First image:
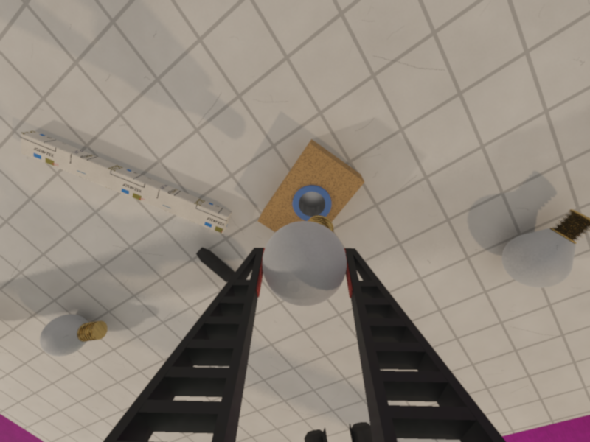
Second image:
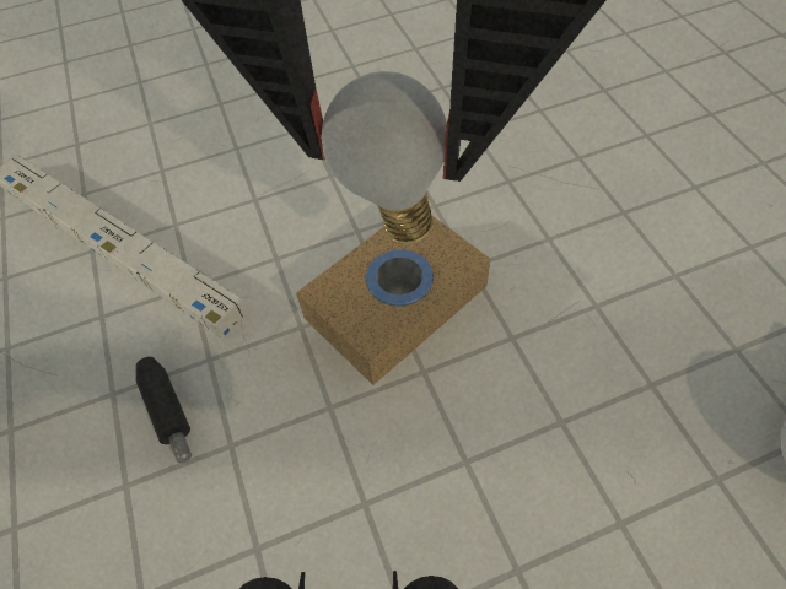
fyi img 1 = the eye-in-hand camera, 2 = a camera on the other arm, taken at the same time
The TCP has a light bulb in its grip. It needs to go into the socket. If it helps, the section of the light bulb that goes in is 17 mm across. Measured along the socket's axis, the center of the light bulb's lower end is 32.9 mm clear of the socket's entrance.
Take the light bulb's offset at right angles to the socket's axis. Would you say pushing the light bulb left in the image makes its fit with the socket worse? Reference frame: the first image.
No

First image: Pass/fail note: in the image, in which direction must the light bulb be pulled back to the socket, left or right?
Left

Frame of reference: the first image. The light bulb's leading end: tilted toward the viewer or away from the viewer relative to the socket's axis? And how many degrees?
Away, 2°

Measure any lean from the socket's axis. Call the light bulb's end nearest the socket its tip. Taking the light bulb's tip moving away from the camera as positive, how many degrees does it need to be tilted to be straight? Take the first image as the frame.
-2°

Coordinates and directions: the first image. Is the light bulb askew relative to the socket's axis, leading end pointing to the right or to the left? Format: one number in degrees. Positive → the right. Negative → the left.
10

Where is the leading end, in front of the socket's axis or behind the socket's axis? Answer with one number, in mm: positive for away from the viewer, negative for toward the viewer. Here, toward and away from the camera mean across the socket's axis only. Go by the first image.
1.7

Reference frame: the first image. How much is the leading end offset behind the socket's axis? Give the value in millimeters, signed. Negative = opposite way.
1.7
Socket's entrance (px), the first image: [311, 204]
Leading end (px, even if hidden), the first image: [319, 228]
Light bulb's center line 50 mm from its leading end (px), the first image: [298, 276]
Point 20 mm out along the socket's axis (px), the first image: [310, 216]
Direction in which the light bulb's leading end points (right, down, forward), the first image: [0.26, -0.38, 0.89]
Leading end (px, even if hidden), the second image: [410, 227]
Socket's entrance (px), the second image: [399, 275]
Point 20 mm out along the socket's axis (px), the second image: [397, 244]
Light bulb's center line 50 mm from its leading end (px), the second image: [376, 107]
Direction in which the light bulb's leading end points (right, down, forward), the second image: [0.21, 0.61, 0.77]
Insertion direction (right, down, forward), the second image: [0.05, 0.56, 0.83]
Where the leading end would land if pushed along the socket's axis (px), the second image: [412, 281]
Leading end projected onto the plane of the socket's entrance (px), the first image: [319, 207]

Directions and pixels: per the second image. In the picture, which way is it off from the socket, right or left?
right

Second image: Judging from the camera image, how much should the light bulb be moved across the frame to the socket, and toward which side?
4.8 mm toward the left
